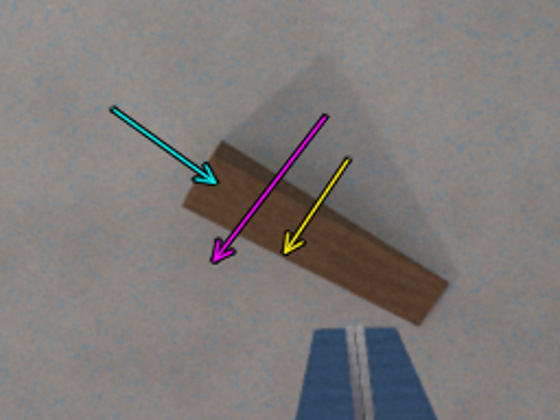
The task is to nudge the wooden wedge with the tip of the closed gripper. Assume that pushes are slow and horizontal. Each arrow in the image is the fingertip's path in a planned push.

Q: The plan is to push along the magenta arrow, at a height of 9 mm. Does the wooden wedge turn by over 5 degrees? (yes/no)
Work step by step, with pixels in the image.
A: The push goes from (325, 116) to (214, 259).
In the image, it goes mostly down.
The center of mass is at (290, 222).
The push's line passes left of the center of mass.
Pushing down, left of the center of mass, turns it counterclockwise.
Answer: yes
